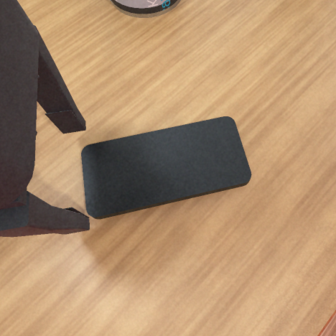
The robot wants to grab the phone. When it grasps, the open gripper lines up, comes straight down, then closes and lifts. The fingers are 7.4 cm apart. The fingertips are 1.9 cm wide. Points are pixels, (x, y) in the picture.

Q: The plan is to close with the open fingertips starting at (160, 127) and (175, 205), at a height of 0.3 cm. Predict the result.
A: It's held firmly, and lifts cleanly.
